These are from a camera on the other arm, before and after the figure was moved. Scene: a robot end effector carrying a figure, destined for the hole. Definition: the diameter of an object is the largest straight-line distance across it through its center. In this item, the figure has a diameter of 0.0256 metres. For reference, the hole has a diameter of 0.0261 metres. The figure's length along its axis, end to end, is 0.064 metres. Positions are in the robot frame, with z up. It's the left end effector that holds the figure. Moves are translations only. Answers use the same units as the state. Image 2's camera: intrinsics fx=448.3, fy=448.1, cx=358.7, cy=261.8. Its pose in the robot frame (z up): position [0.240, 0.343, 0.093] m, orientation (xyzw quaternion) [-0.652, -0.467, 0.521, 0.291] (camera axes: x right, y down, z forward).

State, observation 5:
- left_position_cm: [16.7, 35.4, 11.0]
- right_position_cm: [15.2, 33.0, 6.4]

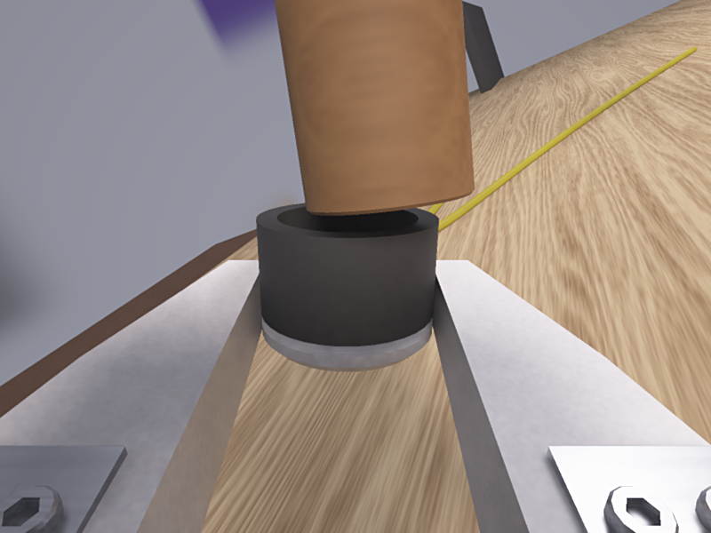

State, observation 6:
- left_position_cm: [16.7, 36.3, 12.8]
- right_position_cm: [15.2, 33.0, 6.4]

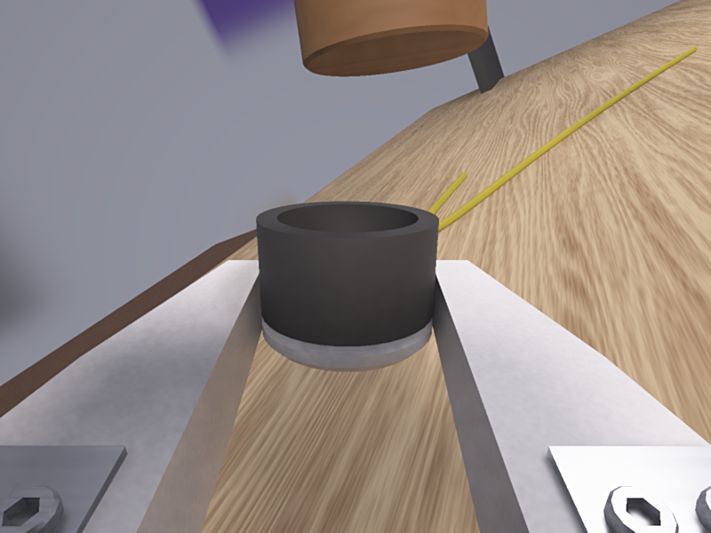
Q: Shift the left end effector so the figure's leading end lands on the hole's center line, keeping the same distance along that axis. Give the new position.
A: [15.3, 35.7, 13.1]
